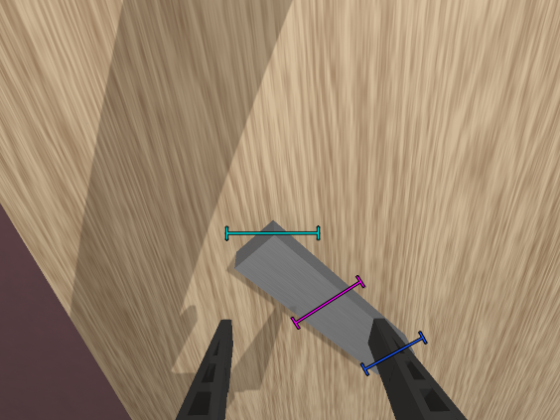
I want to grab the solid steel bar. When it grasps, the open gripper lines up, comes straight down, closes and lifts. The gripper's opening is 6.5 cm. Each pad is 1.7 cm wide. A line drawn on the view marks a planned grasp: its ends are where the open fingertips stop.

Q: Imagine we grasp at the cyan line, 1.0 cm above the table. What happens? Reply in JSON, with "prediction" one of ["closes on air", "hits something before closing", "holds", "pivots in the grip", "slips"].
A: {"prediction": "slips"}
